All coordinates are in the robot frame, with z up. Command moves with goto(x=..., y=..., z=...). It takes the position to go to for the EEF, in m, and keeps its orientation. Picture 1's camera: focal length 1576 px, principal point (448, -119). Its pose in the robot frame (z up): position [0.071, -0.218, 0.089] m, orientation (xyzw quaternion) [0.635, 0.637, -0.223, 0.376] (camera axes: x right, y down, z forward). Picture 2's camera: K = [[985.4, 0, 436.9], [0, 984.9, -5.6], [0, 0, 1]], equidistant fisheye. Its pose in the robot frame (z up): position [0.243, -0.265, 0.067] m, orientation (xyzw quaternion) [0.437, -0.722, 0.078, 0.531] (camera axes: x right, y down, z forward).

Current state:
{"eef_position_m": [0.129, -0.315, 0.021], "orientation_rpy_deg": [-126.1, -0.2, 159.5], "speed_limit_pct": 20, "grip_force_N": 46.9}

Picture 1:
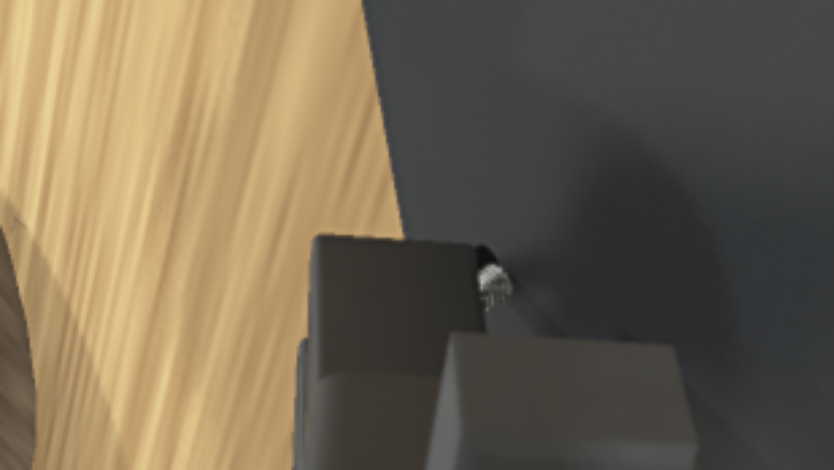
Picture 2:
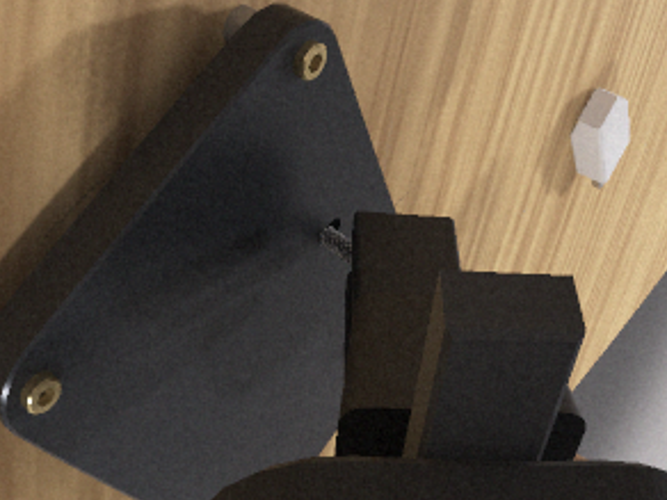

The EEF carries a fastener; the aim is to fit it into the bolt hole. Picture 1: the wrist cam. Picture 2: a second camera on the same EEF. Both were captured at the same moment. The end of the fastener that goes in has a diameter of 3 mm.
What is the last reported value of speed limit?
20%

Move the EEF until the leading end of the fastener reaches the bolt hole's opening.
goto(x=0.128, y=-0.317, z=0.021)
